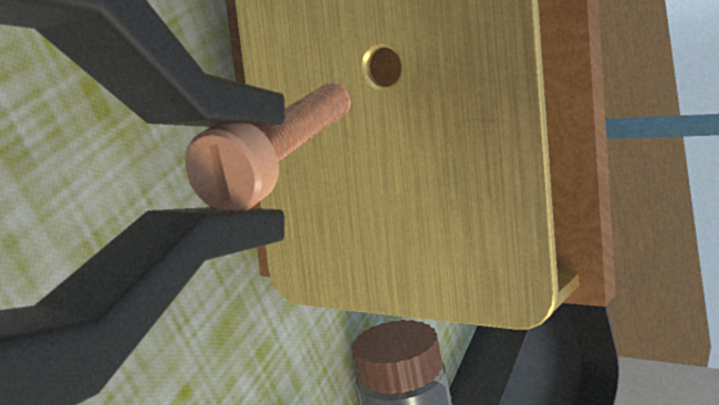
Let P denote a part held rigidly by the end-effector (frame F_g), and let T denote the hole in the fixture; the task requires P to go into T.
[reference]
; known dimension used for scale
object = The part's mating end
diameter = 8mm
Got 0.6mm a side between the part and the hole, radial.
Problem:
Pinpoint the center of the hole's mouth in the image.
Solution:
(381, 67)
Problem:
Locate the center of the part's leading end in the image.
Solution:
(334, 99)
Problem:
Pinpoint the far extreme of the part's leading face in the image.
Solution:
(319, 102)
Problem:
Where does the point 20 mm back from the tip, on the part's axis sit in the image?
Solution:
(291, 128)
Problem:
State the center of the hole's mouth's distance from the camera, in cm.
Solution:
17.8 cm
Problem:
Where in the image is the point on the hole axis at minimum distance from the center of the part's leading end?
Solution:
(347, 72)
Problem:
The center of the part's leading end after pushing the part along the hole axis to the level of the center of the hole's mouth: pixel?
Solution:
(369, 93)
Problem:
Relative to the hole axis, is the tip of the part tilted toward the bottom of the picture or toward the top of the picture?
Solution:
Up
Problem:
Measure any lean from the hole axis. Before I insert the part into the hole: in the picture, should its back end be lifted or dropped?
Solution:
Lifted
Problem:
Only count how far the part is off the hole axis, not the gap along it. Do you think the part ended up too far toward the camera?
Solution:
No
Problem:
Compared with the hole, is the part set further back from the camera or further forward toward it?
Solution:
Further back
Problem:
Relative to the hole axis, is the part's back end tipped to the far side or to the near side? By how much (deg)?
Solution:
Near side, 7 degrees
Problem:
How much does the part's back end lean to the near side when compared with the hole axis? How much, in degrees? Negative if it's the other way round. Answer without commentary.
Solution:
7
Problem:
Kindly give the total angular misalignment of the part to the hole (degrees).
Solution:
13 degrees
